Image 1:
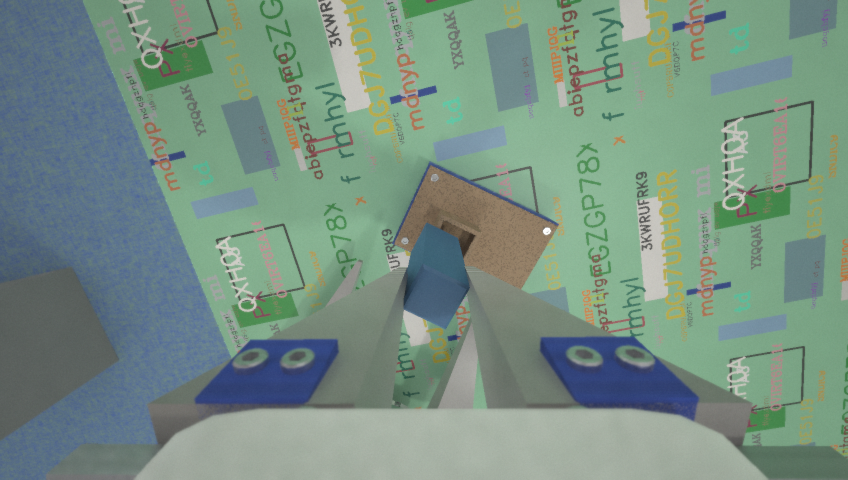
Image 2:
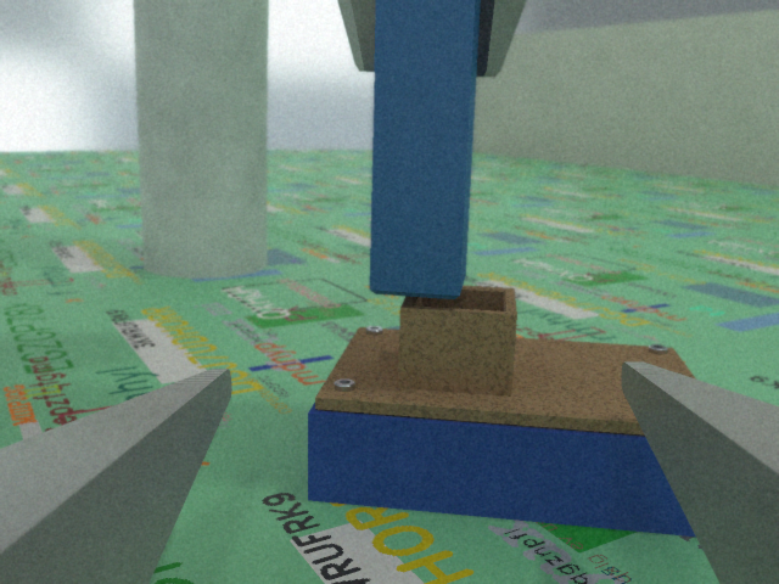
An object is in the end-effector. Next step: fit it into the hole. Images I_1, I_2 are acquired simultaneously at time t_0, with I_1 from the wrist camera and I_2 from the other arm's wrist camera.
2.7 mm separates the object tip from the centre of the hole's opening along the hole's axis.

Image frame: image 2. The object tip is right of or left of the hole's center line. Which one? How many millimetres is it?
left, 9.6 mm
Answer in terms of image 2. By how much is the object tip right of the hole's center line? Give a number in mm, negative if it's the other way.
-9.6
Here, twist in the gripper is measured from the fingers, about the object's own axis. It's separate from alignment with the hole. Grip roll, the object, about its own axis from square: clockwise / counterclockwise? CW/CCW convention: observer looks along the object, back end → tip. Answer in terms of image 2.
clockwise
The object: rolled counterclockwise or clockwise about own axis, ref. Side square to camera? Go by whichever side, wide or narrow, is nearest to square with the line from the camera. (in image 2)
clockwise
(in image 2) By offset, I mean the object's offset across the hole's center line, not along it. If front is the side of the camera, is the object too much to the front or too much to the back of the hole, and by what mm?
Too much to the front, 3.7 mm.
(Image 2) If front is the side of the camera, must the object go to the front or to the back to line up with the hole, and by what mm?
To the back, 3.7 mm.
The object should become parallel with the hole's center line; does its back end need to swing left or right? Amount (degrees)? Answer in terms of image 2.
0 degrees
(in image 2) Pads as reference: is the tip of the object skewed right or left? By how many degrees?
0 degrees
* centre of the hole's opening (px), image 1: (452, 243)
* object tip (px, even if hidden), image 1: (434, 244)
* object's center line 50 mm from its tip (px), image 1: (434, 277)
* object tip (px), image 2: (419, 287)
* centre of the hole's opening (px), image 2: (460, 297)
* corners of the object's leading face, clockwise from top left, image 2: (388, 277), (460, 281), (454, 299), (375, 294)
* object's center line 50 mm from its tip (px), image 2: (428, 58)
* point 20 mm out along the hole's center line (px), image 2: (465, 211)
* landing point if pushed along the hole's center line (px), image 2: (419, 299)
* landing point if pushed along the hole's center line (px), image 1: (434, 243)
